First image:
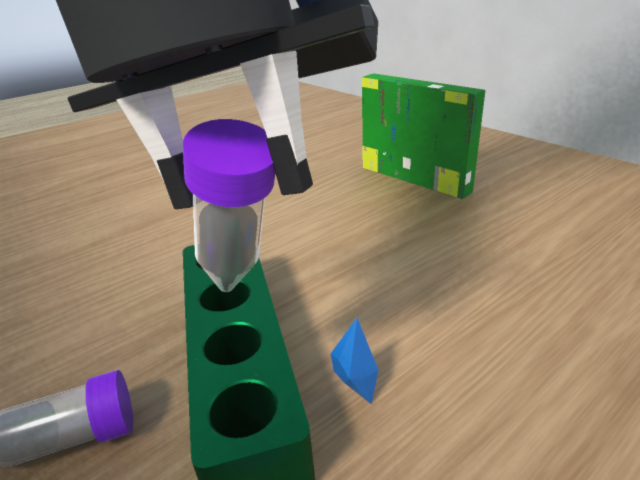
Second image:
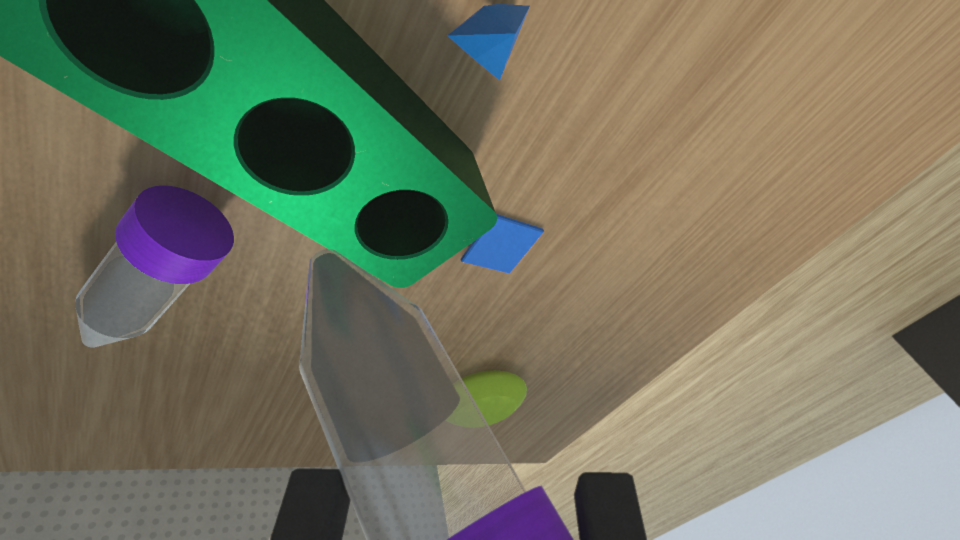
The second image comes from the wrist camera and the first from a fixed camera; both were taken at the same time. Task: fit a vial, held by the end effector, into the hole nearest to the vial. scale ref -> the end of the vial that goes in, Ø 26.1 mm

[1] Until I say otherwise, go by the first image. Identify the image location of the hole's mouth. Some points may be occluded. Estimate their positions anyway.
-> (232, 342)

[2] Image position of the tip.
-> (226, 286)

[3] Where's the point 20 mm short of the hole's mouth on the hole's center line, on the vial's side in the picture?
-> (225, 311)

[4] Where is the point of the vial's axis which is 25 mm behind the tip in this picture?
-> (227, 248)

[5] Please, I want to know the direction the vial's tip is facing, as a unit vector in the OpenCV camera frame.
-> [-0.17, 0.69, 0.71]

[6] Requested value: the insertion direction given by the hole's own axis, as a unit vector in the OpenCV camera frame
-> [0.06, 0.85, 0.52]

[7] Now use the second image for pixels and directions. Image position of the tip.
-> (324, 259)

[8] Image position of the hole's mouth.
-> (296, 150)

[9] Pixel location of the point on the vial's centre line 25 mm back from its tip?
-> (368, 350)

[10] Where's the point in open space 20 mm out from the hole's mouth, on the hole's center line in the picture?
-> (295, 197)

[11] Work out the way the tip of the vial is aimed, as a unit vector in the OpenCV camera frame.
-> [-0.50, -0.73, 0.46]

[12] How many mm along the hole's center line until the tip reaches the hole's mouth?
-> 39.1 mm

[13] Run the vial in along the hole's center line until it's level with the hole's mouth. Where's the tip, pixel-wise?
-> (321, 157)

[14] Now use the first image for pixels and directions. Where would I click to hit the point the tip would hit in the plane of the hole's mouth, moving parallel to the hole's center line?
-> (239, 349)

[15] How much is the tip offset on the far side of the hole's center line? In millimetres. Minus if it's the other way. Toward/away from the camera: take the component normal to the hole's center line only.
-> -6.0

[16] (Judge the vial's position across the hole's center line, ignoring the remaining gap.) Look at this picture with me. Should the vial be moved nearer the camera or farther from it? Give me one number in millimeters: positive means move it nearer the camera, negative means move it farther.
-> -6.0 mm

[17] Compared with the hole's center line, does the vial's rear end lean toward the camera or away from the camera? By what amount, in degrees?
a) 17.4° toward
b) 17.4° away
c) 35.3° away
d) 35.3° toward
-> a

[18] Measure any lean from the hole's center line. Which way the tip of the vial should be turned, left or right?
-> It should be turned to the right.

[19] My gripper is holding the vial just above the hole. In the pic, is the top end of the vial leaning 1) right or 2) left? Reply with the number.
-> 1
